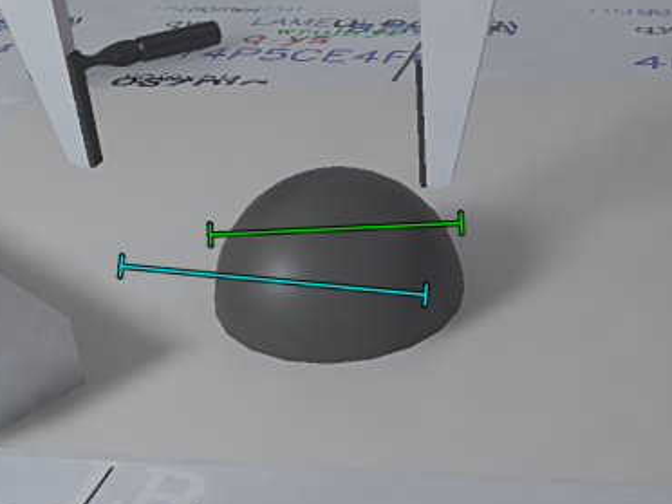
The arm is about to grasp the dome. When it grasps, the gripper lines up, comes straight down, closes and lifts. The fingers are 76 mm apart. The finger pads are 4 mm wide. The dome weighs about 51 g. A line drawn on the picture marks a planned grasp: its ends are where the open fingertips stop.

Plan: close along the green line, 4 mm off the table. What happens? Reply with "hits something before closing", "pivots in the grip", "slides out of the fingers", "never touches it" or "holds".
slides out of the fingers
